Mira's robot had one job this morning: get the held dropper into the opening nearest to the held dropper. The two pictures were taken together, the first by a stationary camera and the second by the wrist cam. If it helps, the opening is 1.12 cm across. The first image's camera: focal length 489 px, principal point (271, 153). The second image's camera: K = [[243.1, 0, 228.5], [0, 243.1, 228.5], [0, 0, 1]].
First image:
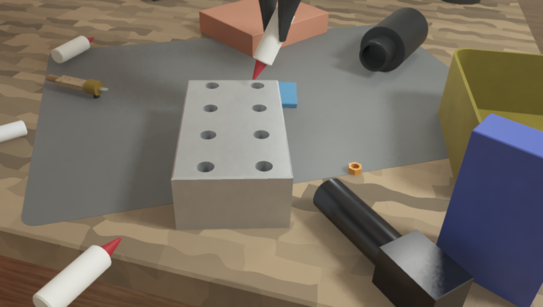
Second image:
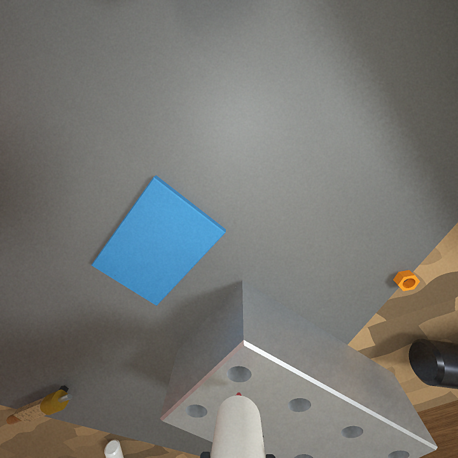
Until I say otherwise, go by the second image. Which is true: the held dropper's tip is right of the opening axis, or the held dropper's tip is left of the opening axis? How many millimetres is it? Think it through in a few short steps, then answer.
Tip at (238, 394), opening at (239, 374)
Gap along the axis ≈ 6.4 mm
Pushed straight in, it lands at (238, 380)
Its miss has a component of 0.3 px left
Scale that way ≈ 2.19 px/mm
Offset = 0.3 / 2.19 = 0.1 mm
Answer: 0.1 mm left
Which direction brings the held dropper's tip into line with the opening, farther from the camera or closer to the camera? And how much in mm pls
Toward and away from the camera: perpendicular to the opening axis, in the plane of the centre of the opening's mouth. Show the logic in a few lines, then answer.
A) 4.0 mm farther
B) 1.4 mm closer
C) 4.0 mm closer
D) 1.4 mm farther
The second image: tip at (238, 394), opening at (239, 374)
The first image: tip at (253, 79), opening at (257, 85)
Let g be the gap along the axis, d the offset away from the second image's camera, and s the offset to the right in the second image
s ≈ -0.1 mm
In the second image it looks 7.6 mm out along the axis: 0.83 g + 0.56 d = 7.6
In the first image it looks 4.6 mm out along the axis: 0.89 g - 0.29 d - 0.36 s = 4.6
Solving: g = 6.4 mm, d = 4.0 mm
Answer: C
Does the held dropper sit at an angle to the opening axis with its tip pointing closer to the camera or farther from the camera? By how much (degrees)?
33 degrees farther
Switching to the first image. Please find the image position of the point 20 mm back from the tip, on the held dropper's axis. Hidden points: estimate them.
(264, 56)
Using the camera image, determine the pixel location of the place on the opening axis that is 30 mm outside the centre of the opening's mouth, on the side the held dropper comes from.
(257, 50)
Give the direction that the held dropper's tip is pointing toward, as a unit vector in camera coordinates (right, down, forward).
[-0.44, 0.88, 0.19]
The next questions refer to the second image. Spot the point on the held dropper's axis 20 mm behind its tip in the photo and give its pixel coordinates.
(238, 424)
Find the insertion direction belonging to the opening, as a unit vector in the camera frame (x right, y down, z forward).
[0.04, -0.42, 0.91]
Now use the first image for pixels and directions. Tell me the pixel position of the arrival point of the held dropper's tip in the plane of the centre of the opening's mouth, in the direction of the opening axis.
(253, 86)
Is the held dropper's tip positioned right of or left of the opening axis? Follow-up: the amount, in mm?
3.3 mm left
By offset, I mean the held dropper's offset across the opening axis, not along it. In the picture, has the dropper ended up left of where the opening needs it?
Yes
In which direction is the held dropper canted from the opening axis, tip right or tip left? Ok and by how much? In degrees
25 degrees left
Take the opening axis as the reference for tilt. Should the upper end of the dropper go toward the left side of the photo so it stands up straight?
Yes
